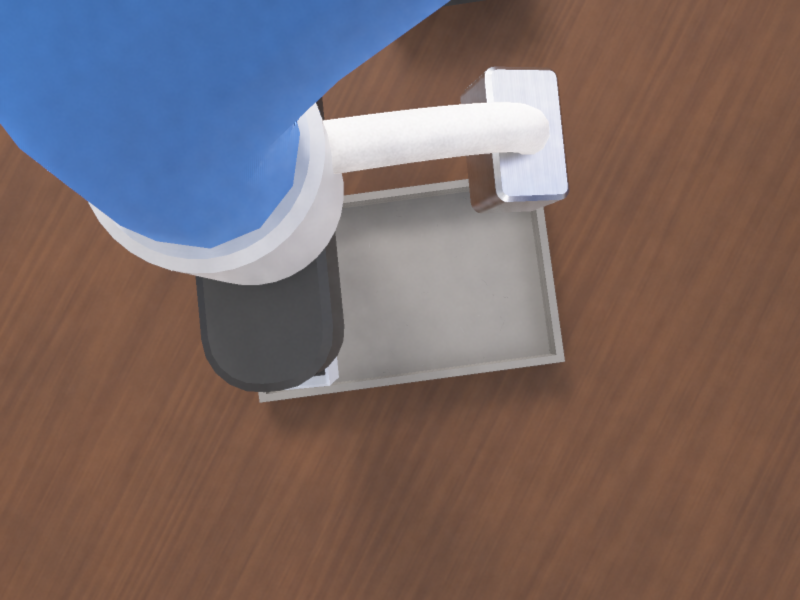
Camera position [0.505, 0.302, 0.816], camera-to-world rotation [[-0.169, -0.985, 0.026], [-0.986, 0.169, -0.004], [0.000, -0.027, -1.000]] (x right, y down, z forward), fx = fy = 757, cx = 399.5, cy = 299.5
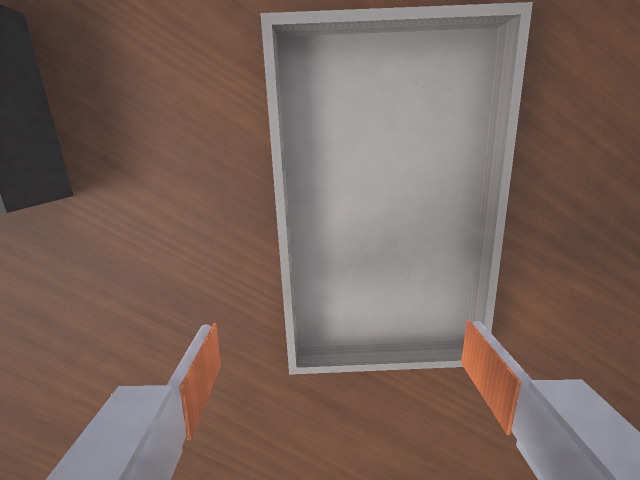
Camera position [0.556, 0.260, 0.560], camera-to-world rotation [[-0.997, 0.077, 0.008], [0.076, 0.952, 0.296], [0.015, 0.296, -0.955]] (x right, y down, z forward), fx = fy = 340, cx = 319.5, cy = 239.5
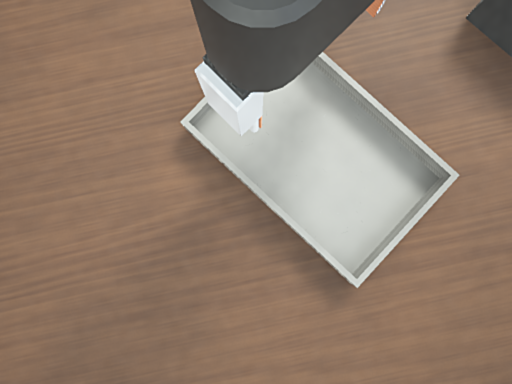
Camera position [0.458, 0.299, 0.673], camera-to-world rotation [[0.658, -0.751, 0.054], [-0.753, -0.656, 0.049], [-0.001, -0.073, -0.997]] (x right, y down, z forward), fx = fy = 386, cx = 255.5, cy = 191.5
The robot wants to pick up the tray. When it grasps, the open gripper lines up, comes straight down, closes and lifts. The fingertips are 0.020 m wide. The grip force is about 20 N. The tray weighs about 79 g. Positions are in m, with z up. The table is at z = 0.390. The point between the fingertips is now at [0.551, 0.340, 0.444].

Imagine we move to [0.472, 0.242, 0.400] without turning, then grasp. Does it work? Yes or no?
Yes

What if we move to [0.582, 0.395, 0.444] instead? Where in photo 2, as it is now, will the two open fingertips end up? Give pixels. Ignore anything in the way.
[170, 457] and [389, 453]

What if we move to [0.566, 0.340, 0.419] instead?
[201, 316] and [410, 313]

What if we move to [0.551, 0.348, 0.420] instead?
[236, 329] and [443, 326]

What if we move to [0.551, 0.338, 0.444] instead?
[217, 339] and [463, 336]
